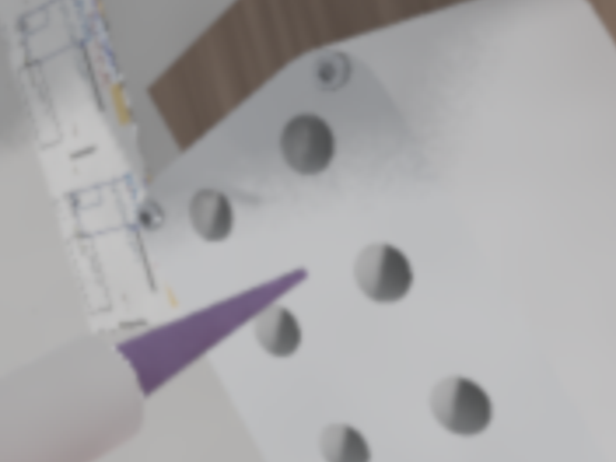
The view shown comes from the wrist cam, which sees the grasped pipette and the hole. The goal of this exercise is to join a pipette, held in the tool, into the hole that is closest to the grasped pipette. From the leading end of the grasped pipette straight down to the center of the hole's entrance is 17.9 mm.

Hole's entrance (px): [382, 273]
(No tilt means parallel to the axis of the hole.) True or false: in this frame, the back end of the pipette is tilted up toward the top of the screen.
False
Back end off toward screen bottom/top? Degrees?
Toward screen bottom, 3°
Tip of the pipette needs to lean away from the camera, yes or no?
Yes
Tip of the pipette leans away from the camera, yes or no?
No
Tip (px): [302, 273]
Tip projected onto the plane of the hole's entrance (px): [372, 240]
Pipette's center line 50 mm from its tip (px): [63, 409]
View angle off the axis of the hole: 36°
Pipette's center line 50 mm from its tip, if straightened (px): [64, 385]
